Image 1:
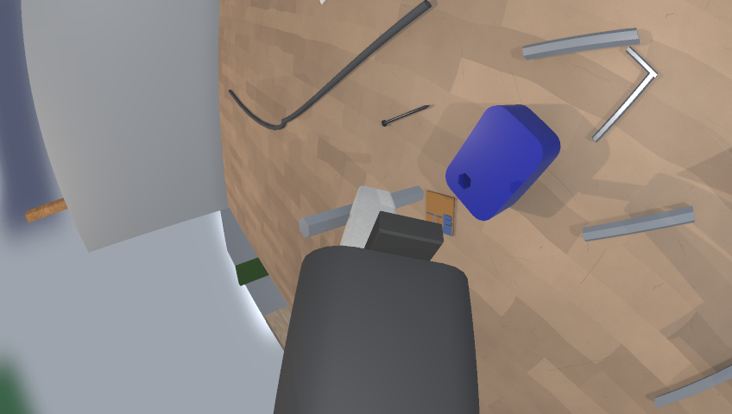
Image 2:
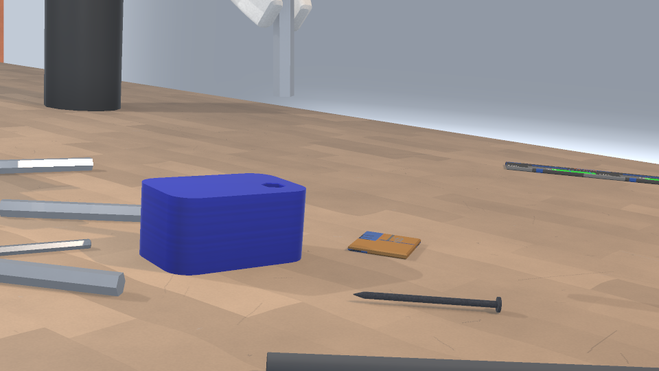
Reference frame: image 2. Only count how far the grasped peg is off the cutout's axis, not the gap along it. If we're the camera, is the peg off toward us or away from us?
toward us
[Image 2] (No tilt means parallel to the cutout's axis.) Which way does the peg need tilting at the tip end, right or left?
Left
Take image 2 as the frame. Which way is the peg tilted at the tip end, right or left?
Right
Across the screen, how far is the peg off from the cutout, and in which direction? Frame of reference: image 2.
1.8 mm to the right
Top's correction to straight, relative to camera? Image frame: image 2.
2.4° away from the camera.
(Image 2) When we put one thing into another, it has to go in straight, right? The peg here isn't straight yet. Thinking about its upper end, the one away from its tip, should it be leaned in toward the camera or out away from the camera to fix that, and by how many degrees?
Out away from the camera, 2.4 degrees.
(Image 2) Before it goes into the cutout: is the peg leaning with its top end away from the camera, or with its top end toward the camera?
toward
